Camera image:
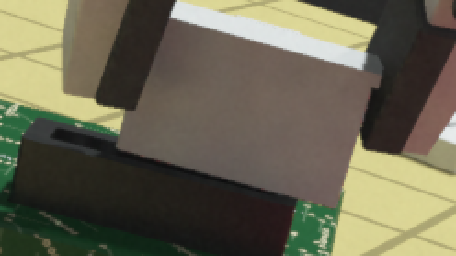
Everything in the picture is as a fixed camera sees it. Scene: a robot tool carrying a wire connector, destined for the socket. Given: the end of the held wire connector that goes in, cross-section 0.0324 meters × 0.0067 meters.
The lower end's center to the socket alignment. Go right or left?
Left
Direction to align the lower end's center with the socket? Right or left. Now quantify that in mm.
9.2 mm left
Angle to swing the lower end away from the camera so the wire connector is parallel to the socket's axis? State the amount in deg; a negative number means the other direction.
-9
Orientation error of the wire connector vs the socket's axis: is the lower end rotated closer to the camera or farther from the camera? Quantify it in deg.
9 deg farther
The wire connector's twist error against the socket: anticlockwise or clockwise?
The twist error is anticlockwise.
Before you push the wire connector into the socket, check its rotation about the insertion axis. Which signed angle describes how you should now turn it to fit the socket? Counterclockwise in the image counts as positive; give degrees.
-2°
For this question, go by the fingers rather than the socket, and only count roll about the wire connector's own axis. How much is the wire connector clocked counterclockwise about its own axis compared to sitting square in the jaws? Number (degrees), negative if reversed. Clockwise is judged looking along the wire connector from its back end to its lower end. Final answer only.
-15
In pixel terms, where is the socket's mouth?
[163, 161]
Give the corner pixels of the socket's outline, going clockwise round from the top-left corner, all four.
[56, 127], [277, 183], [273, 195], [48, 138]
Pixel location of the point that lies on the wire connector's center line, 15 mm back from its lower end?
[254, 76]
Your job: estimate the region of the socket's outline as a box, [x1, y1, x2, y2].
[48, 127, 277, 195]
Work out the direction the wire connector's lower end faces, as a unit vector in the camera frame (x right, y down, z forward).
[-0.25, 0.87, 0.42]
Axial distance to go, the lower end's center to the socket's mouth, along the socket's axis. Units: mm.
1.0 mm
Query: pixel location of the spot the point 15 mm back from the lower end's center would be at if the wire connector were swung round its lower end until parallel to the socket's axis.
[252, 70]
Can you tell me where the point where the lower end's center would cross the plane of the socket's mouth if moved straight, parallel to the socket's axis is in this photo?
[226, 178]
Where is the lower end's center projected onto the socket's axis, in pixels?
[165, 154]
